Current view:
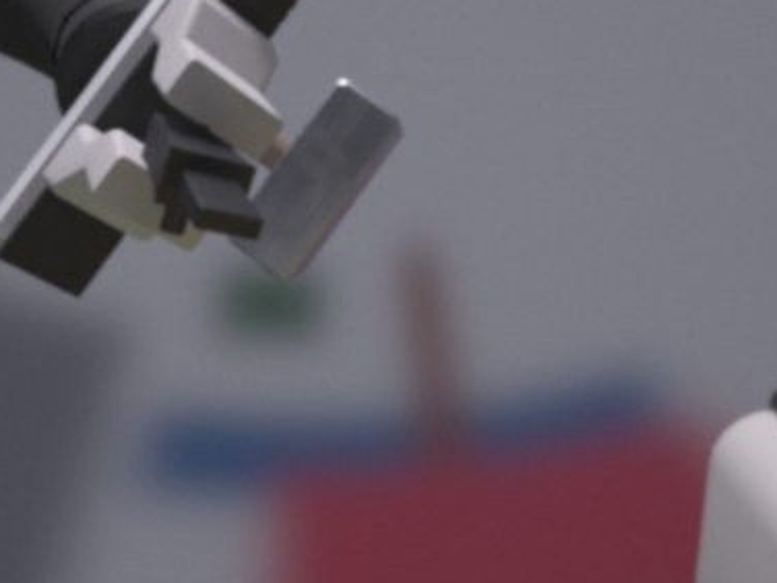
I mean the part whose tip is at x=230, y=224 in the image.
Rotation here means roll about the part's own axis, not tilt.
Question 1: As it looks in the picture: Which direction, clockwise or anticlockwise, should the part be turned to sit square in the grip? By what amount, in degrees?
Clockwise, 19 degrees

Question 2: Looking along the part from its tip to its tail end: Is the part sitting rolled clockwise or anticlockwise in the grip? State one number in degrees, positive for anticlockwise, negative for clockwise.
19
